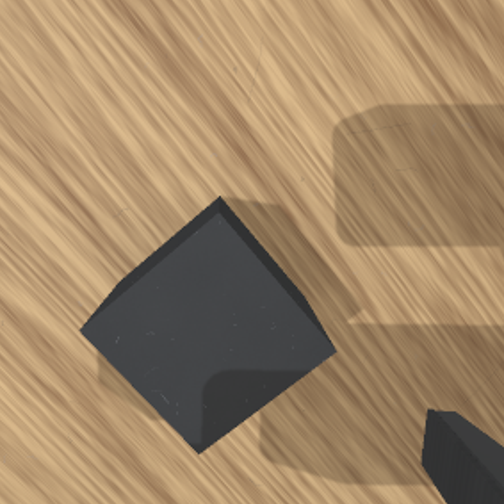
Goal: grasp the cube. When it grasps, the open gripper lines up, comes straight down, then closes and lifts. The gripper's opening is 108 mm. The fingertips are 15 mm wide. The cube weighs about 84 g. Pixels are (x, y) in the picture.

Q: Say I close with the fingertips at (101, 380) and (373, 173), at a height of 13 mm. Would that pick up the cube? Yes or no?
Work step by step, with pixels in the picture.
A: Way in: clear.
The fingers overlap it by 32 mm from their tips.
Width at the pads: 45 mm
Once gripped, the pads press on it head-on.
Weight: about 84 g
Center of mass: (210, 310), 1 mm horizontally from the middle of where it's gripped
The pads can hold that.
Answer: Yes
